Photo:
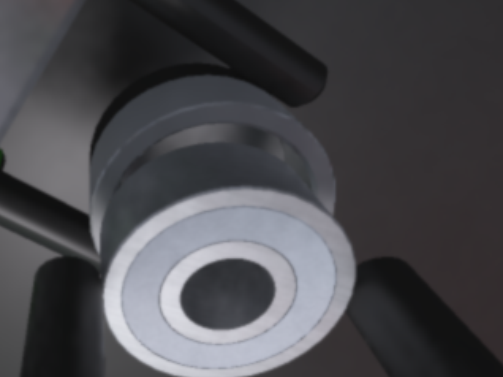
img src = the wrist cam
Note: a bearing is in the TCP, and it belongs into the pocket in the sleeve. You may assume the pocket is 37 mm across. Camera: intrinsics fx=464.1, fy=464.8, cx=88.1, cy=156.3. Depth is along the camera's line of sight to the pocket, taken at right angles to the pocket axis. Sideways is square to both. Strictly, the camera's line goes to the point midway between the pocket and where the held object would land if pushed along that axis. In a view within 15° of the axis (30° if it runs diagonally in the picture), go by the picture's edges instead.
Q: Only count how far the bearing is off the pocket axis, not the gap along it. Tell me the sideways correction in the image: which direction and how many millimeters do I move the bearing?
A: Right, 2 mm
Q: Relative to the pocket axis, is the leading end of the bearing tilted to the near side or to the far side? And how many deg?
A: 0 degrees
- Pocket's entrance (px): (211, 217)
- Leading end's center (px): (205, 238)
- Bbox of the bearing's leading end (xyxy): [99, 142, 313, 316]
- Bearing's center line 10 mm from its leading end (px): (220, 278)
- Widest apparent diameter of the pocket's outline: 205 px
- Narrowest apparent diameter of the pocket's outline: 164 px
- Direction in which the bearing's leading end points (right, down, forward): [0.00, -0.45, 0.89]
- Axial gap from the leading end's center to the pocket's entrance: 6 mm
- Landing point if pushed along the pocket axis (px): (198, 218)
